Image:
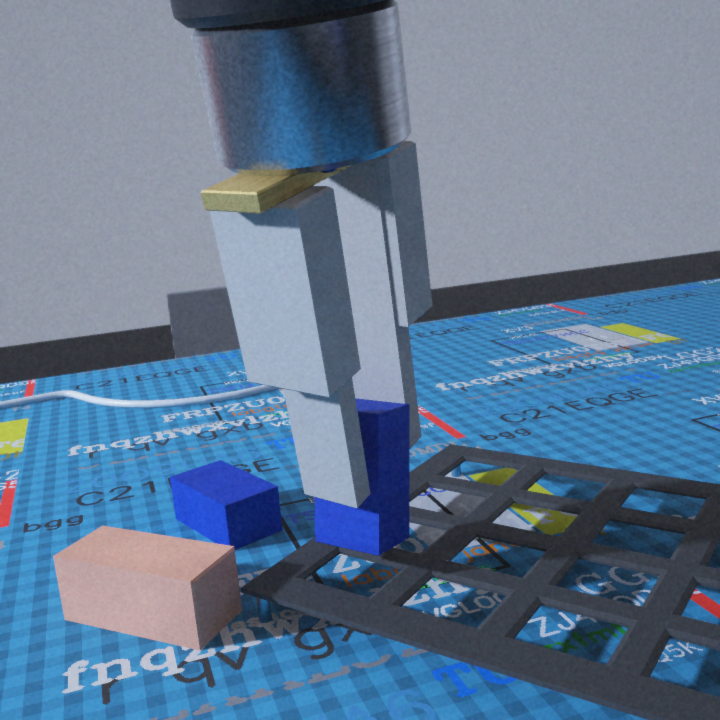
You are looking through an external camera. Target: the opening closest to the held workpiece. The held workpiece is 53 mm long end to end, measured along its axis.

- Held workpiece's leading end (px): [362, 539]
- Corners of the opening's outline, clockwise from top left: [302, 576], [339, 549], [403, 565], [369, 594]
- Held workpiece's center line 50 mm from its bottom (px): [361, 411]
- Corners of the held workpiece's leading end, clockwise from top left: [315, 541], [348, 525], [409, 538], [379, 556]
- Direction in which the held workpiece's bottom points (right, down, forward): [0.01, 0.99, 0.13]
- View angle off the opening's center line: 61.7 degrees
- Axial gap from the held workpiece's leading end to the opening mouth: 10.0 mm
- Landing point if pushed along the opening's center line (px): [364, 563]

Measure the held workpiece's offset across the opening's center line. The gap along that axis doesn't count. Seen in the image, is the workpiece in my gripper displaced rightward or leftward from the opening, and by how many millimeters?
Rightward, 4.5 mm

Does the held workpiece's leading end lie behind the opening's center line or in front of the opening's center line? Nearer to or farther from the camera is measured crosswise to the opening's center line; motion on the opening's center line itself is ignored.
Behind

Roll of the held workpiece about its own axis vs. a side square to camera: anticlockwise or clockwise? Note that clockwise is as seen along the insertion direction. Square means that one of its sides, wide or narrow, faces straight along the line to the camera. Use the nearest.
Clockwise

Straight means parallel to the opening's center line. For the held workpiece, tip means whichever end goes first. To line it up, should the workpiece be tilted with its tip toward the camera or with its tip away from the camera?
Tilt it 6.5° with its tip away from the camera.

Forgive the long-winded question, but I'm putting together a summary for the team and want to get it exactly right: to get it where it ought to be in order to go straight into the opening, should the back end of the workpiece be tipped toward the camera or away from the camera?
Toward
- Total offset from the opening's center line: 6.5 mm
